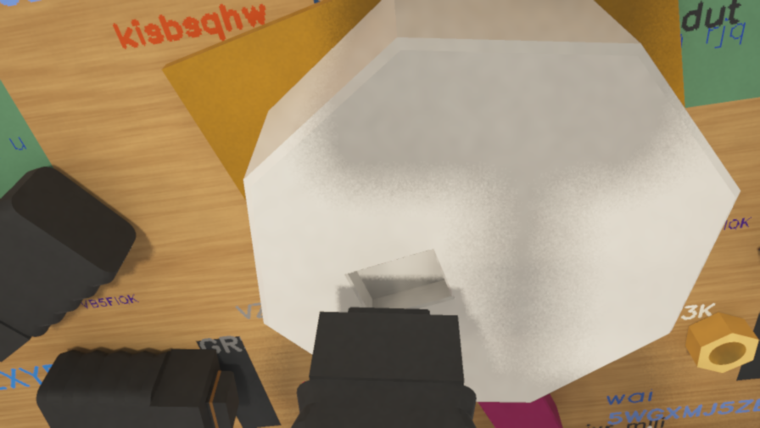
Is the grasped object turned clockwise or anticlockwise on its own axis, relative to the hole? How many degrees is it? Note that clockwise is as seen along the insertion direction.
Clockwise, 21°

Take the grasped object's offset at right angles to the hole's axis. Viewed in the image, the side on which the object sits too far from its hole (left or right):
Left

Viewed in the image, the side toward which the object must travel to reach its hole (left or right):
Right

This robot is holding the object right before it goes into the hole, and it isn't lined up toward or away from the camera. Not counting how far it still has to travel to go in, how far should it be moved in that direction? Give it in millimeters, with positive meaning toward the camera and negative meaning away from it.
+3.9 mm

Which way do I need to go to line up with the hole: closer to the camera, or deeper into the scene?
Closer to the camera.

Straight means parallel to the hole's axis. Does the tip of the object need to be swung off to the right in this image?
No.

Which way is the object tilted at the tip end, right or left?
Right

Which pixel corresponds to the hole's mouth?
(400, 286)

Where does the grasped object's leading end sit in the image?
(388, 327)

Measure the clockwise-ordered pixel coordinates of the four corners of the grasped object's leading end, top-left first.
(350, 306), (427, 309), (425, 346), (352, 343)

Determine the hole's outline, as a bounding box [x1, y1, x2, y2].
[347, 251, 452, 319]

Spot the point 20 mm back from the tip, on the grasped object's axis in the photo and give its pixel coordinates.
(385, 415)

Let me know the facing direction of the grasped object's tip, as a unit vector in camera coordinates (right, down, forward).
[0.04, -0.61, 0.79]

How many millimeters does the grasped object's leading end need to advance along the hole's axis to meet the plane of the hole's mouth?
7.4 mm

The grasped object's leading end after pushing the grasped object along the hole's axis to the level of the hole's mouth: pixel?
(388, 300)

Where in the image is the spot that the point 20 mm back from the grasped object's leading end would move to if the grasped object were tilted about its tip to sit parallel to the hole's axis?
(390, 414)
